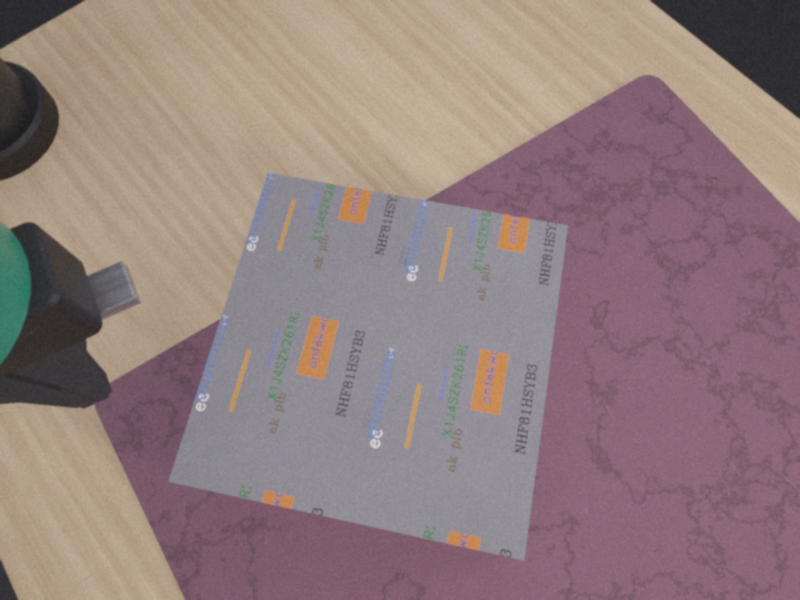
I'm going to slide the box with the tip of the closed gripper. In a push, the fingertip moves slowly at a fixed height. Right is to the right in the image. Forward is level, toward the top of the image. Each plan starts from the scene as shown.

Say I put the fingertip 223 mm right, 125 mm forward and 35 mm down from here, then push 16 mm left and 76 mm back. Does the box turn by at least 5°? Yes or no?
Yes

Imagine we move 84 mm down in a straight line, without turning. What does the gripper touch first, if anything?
Nothing

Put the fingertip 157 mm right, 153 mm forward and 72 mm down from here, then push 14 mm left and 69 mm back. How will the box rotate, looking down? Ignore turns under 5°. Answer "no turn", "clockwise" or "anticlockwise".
no turn

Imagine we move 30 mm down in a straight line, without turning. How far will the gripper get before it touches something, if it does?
All the way

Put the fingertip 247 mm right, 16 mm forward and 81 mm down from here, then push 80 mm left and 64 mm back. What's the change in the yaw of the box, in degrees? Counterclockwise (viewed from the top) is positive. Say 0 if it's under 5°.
-26

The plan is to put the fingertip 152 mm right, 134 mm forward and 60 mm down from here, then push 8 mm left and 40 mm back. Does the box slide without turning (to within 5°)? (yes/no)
yes
